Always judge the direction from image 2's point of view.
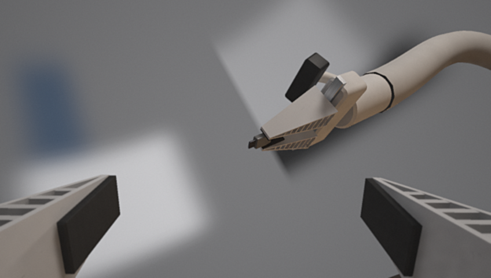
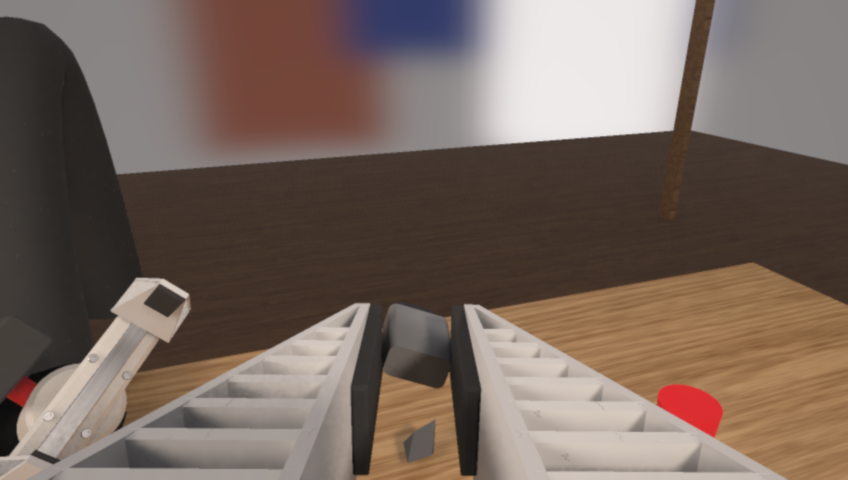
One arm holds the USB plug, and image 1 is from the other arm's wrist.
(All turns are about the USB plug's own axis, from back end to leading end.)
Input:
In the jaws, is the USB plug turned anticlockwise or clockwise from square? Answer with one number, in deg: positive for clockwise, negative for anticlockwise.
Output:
17.4
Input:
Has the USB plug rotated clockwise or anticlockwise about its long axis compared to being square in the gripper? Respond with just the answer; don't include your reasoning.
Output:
Clockwise
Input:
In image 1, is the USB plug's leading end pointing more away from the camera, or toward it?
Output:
Toward
